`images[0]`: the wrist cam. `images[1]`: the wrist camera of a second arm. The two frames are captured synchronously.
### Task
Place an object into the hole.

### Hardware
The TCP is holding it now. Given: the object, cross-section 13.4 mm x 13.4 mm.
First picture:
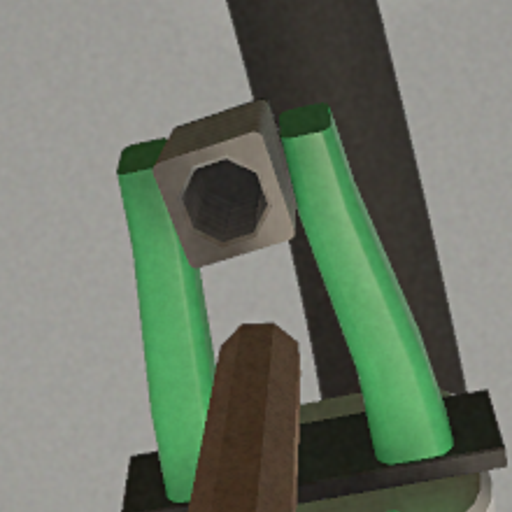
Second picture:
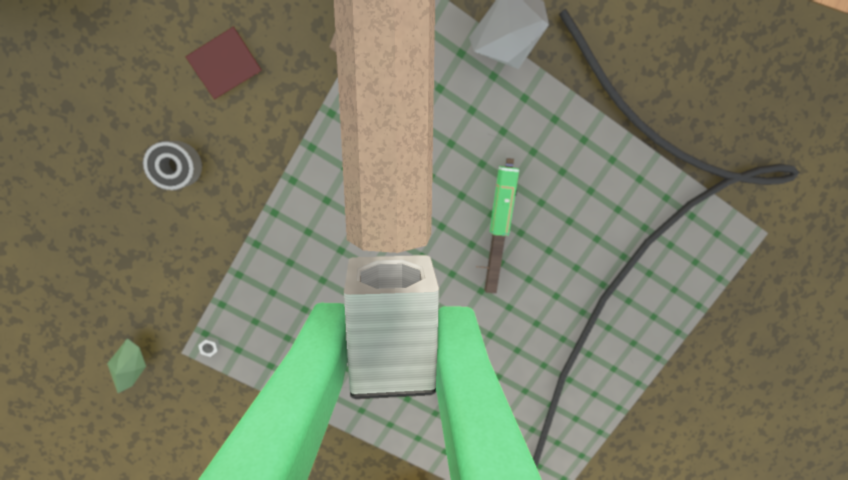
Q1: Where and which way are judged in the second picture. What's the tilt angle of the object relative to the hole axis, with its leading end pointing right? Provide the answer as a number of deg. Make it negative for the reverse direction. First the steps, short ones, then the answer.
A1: Leading end at [389, 236]
30 mm back along its center line: [386, 45]
If it were straight, that would be at [386, 45]
The difference has a component of 0.0 px right
At about 6.83 px/mm, that's 0.0 / 6.83 = 0.0 mm
Its tail end leans asin(0.0 / 30) = 0° that way
Answer: 0
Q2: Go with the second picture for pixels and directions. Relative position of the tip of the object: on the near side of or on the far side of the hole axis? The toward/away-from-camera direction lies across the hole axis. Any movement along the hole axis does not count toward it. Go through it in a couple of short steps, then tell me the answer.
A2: The second picture: leading end at [389, 236], hole at [390, 273]
The first picture: leading end at [260, 359], hole at [224, 202]
Let g be the gap along the axis, d the offset away from the second picture's camera, and s the offset to the right in the second picture
s ≈ 0.0 mm
In the second picture it looks 6.1 mm out along the axis: 0.91 g + 0.42 d = 6.1
In the first picture it looks 23.8 mm out along the axis: 0.31 g - 0.8 d - 0.52 s = 23.8
Solving: g = 17.3 mm, d = -23.0 mm
Answer: Near side
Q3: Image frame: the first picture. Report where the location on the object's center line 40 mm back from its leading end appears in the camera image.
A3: [246, 483]
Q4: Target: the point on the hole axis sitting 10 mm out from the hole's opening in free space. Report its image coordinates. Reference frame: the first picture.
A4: [219, 220]
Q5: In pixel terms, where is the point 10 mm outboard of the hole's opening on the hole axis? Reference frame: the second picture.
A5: [389, 232]
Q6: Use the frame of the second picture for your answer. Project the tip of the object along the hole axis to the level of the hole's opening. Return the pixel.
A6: [391, 326]
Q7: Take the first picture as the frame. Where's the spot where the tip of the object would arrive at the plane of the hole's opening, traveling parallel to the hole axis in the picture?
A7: [265, 318]
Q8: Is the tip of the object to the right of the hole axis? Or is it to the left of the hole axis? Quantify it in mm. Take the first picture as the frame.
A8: Right, 10.8 mm
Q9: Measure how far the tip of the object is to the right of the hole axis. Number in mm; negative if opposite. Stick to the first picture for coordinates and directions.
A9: 10.8
